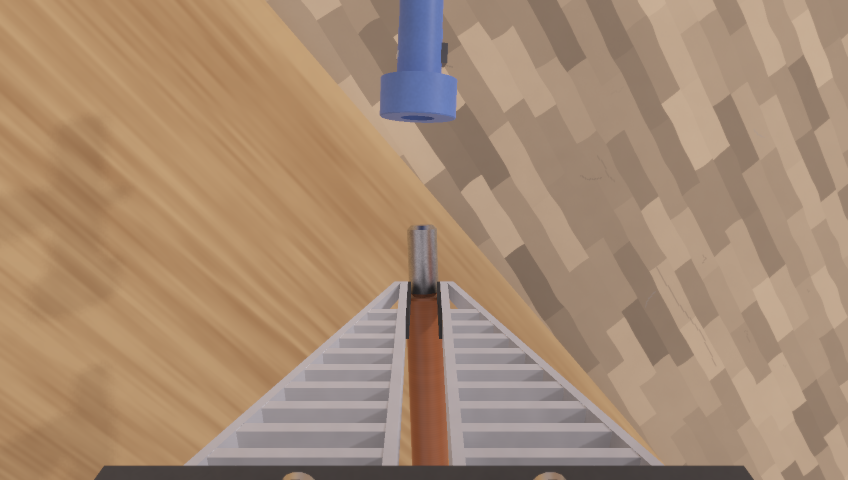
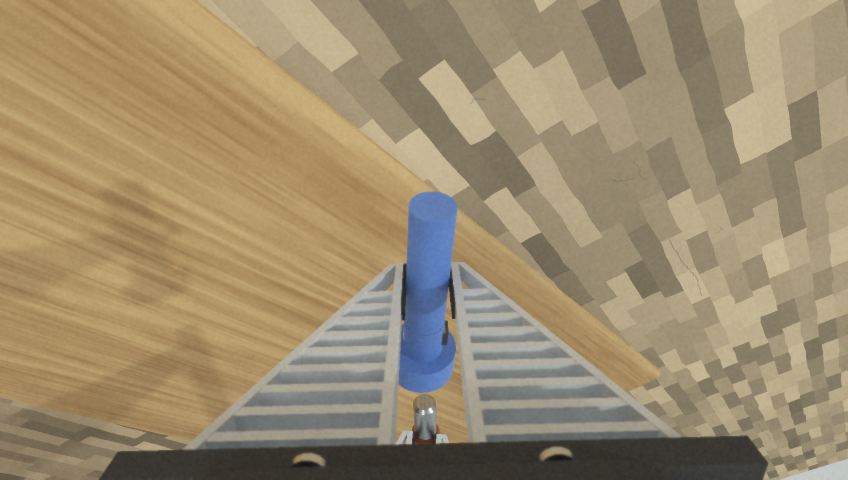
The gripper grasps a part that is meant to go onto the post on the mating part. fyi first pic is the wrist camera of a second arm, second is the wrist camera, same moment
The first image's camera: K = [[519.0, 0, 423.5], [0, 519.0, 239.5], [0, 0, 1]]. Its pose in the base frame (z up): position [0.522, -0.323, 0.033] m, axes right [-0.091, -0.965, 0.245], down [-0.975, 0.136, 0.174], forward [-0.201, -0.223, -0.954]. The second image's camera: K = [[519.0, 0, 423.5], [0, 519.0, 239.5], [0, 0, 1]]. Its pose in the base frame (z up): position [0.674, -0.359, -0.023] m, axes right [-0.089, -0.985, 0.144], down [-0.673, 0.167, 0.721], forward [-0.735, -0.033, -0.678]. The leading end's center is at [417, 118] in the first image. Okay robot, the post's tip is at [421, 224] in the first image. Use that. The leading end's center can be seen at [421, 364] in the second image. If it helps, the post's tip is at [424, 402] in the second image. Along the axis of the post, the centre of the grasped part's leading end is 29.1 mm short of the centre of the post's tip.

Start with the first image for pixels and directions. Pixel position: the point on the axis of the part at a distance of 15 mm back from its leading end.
[419, 60]
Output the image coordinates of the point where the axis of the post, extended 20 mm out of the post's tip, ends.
[418, 153]
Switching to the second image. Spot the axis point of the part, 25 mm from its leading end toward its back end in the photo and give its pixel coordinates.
[425, 314]
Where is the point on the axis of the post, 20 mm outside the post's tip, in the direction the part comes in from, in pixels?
[423, 370]
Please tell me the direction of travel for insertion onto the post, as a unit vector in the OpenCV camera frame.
[0.02, 0.75, 0.66]
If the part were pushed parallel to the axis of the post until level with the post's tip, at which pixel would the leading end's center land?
[423, 412]
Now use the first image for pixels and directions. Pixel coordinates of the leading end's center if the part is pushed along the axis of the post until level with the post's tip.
[421, 225]
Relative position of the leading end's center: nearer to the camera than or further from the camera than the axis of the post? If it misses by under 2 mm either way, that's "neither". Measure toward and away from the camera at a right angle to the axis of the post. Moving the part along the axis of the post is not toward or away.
nearer
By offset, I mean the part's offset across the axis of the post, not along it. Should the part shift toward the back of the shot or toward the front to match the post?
Toward the back
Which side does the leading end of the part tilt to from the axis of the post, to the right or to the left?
left
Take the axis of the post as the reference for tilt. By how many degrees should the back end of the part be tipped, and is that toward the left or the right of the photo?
4°, toward the left.
